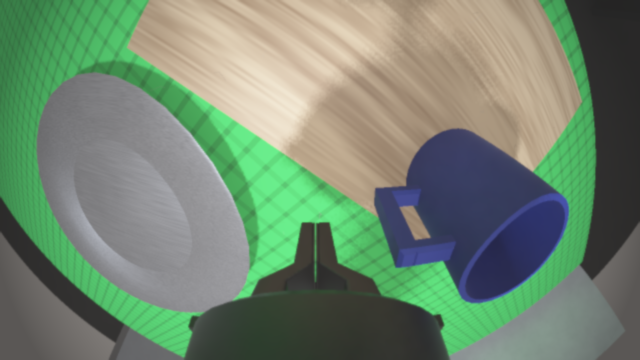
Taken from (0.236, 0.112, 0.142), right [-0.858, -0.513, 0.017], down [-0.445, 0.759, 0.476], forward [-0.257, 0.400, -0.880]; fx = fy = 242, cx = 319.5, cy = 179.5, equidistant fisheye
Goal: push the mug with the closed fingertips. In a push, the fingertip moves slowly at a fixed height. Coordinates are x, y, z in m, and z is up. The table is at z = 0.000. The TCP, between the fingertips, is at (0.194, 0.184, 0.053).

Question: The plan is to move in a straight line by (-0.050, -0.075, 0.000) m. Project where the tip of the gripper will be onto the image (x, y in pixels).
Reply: (482, 170)

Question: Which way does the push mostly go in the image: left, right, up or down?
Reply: right

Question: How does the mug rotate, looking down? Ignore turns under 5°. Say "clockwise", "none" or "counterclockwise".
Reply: clockwise
